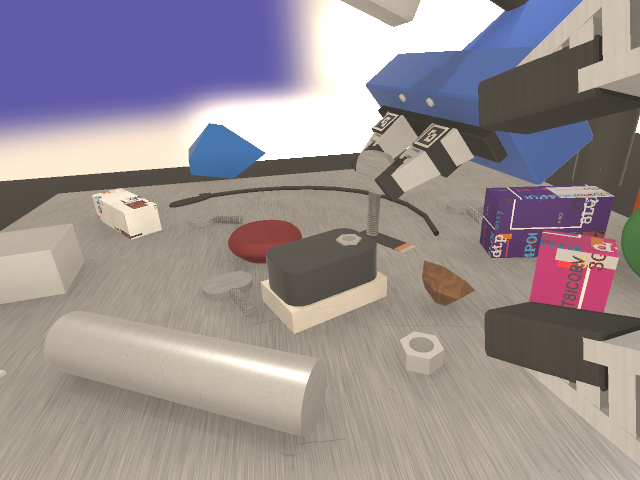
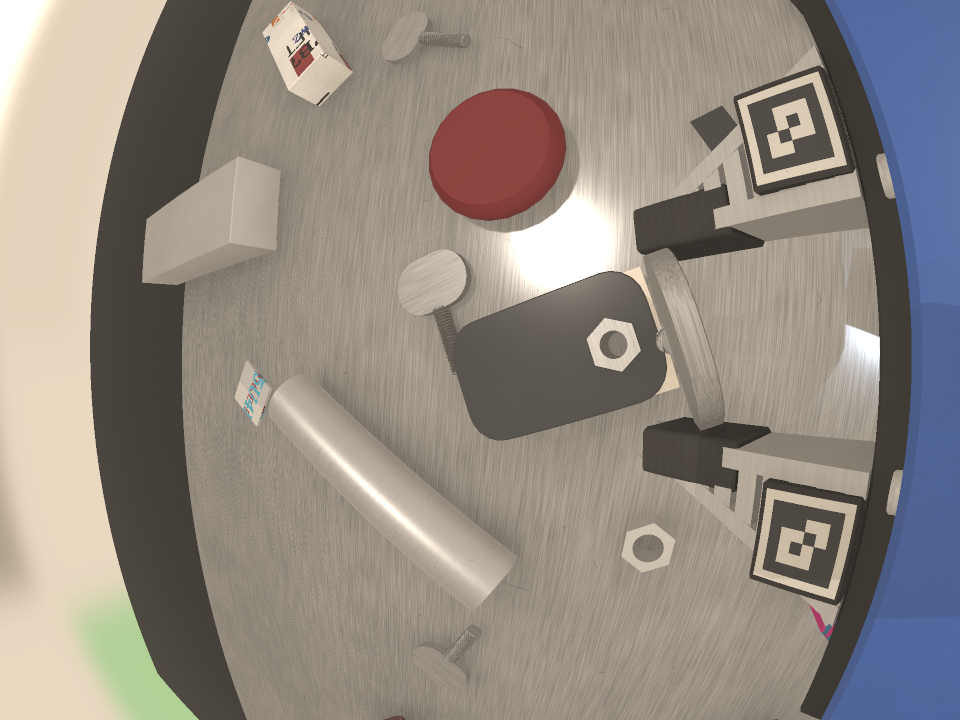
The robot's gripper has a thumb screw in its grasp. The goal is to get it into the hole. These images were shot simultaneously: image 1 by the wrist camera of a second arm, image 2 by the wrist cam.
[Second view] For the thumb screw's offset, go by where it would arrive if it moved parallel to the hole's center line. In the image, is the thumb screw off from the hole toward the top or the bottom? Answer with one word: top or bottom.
top

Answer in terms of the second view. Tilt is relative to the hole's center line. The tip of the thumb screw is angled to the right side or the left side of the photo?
It is angled to the left side.

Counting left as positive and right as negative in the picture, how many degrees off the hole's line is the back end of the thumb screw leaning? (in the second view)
-4°

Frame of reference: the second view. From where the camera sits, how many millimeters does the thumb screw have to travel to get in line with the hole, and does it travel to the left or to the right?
16.3 mm, to the left

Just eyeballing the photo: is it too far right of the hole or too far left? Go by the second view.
It's too far right.
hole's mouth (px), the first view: (348, 238)
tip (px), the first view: (372, 233)
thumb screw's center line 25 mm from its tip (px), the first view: (374, 196)
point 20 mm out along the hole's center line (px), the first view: (348, 209)
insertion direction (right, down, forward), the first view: [0.05, 0.91, 0.41]
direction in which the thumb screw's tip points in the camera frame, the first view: [-0.01, 0.92, 0.39]
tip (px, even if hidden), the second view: (668, 339)
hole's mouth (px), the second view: (613, 344)
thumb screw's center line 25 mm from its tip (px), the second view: (677, 339)
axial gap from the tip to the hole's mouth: 0.4 mm
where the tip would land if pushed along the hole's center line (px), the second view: (668, 339)
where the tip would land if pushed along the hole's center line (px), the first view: (372, 234)
